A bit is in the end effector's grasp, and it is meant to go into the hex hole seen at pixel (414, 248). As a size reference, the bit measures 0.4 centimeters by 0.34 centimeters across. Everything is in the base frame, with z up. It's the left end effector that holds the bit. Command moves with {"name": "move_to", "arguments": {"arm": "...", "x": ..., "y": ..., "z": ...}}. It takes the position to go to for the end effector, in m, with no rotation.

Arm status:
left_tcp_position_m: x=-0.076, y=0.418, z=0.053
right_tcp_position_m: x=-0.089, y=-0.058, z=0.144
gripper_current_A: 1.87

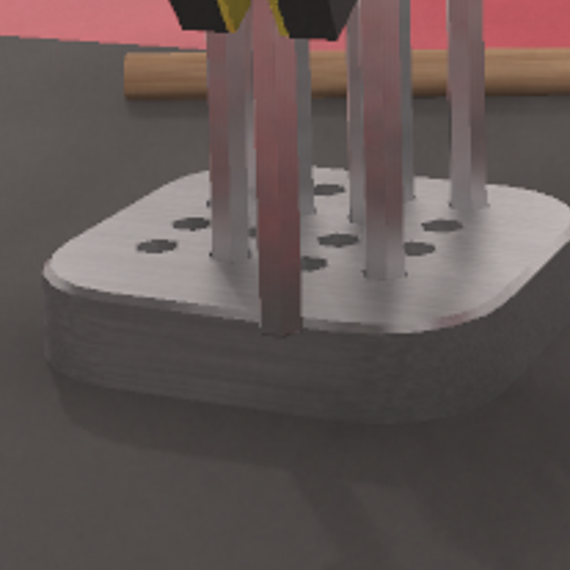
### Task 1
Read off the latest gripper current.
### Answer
1.87 A
